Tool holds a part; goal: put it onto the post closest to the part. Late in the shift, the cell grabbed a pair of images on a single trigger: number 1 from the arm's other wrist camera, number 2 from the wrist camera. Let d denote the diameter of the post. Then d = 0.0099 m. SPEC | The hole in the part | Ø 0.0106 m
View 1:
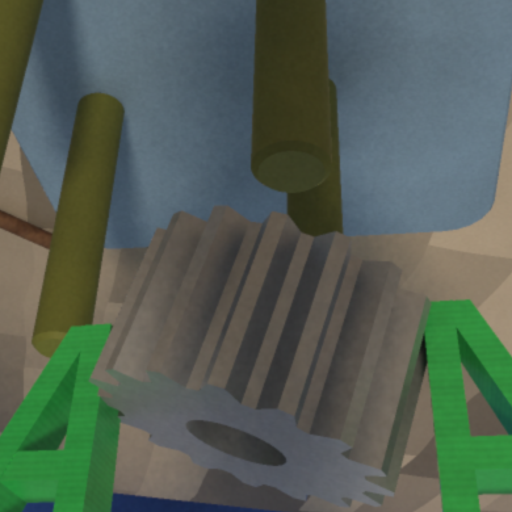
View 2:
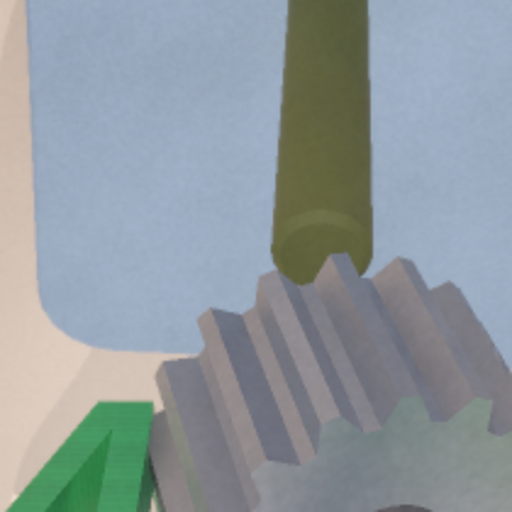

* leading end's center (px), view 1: x=288, y=289
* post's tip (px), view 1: x=291, y=172
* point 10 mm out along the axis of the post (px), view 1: x=291, y=240
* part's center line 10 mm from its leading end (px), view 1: x=259, y=373
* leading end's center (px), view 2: x=319, y=403
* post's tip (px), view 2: x=322, y=256
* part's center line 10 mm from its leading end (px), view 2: x=355, y=486
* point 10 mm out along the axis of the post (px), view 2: x=320, y=328
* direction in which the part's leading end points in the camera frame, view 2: [-0.31, -0.41, 0.86]
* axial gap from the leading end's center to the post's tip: 18 mm
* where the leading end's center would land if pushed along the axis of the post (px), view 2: x=322, y=269
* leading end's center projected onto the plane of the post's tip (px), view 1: x=288, y=164

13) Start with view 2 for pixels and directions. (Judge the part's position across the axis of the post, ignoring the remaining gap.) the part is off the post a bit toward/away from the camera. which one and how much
away, 2 mm

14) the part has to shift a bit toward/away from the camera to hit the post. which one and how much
toward, 2 mm

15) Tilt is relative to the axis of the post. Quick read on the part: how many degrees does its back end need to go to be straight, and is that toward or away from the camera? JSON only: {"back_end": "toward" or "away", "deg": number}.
{"back_end": "away", "deg": 2.7}

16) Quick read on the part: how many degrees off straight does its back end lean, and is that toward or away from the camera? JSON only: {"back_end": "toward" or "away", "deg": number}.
{"back_end": "toward", "deg": 2.7}

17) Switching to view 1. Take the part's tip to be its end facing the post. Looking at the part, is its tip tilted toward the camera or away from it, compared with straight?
toward

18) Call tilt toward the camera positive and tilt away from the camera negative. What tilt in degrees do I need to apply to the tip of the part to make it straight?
-5.0°
